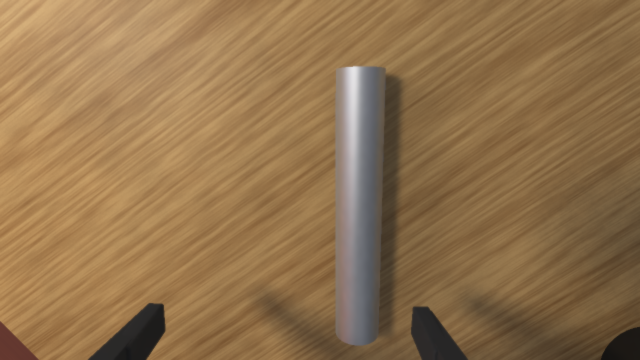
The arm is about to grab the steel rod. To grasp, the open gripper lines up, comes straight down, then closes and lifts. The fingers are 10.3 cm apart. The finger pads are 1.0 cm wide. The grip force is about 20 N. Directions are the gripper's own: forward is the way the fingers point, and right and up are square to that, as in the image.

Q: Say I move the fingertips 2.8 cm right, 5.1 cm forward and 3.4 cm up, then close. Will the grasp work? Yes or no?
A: Yes
